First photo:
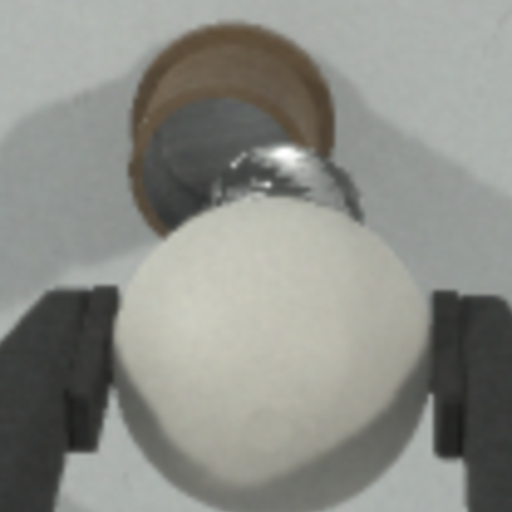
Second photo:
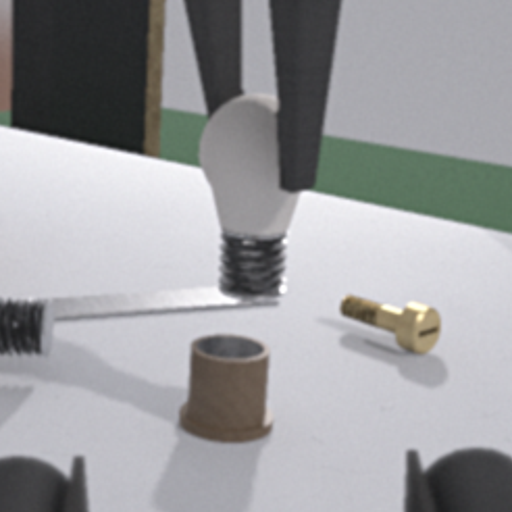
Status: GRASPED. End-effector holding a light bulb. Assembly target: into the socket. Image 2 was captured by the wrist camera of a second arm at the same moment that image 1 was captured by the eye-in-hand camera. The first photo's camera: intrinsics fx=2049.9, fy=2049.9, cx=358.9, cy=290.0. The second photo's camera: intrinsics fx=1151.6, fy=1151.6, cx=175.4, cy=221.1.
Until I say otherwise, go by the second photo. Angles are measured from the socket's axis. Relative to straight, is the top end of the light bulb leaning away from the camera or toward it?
It leans 2 degrees toward the camera.
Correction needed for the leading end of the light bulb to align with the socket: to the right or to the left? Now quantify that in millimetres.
Left, 4 mm
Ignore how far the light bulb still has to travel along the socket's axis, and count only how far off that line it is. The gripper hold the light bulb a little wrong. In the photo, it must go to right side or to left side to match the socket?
Left side
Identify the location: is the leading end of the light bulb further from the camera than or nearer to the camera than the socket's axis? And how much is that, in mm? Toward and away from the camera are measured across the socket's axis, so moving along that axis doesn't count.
Nearer, 7 mm
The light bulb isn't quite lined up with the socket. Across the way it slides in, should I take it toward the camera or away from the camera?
away
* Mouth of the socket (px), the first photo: (220, 174)
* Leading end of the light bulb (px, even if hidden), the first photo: (284, 219)
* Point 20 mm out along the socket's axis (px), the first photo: (205, 234)
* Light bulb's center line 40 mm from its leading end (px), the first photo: (270, 382)
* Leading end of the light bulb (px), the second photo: (250, 292)
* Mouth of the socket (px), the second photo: (230, 347)
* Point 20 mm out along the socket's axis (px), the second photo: (234, 272)
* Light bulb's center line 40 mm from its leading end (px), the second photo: (258, 132)
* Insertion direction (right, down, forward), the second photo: [-0.04, 0.97, 0.23]
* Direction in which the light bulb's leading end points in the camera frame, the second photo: [-0.03, 0.96, 0.26]
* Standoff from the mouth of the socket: 17 mm
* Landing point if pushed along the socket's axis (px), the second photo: (246, 357)
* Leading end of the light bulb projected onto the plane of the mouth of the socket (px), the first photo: (292, 169)
